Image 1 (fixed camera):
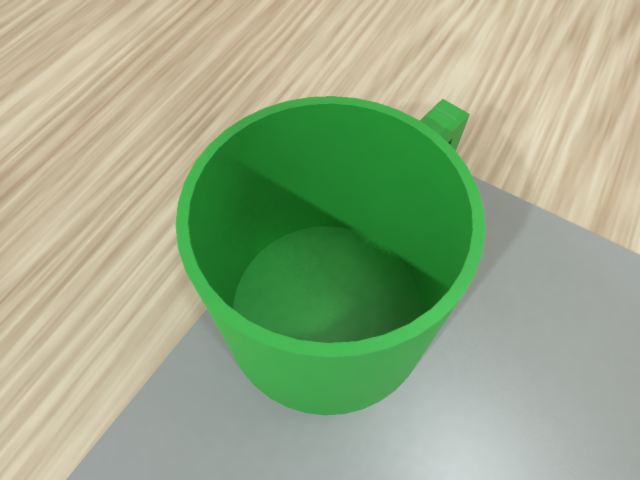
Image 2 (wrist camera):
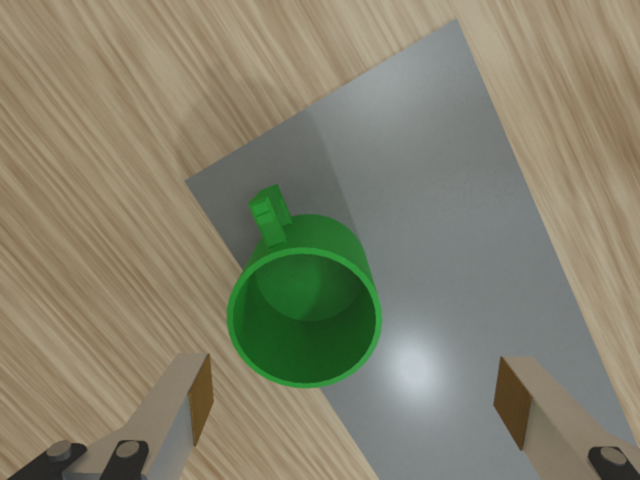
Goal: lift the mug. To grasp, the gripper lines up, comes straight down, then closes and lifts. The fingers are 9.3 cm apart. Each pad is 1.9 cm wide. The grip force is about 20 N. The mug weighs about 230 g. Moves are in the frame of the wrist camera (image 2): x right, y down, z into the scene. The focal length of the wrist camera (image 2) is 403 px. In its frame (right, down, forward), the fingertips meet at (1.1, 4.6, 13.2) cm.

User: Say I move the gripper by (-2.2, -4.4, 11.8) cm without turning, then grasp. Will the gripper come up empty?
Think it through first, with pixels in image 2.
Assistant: Open fingertips: (226, 242) and (376, 244)
Their height above the table: 4.7 cm
Way in: clear.
The fingers overlap it by 3.5 cm from their tips.
Width at the pads: 6.6 cm
Once gripped, the pads press on it head-on.
Weight: about 230 g
Center of mass: (304, 280), 3.1 cm horizontally from the middle of where it's gripped
The pads can hold that.
Answer: No
